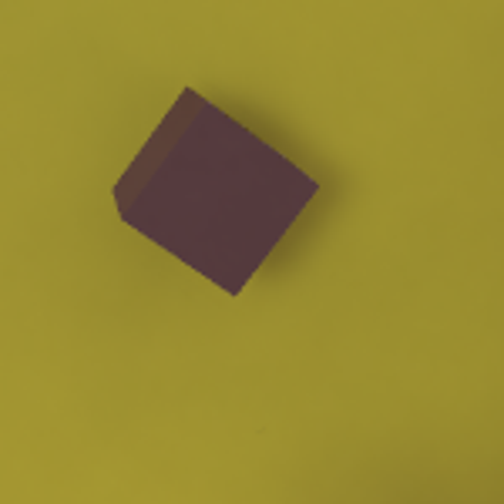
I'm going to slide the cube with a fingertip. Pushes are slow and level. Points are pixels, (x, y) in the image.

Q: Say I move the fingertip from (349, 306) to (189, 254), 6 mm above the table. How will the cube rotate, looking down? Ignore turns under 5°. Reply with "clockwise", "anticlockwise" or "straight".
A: clockwise
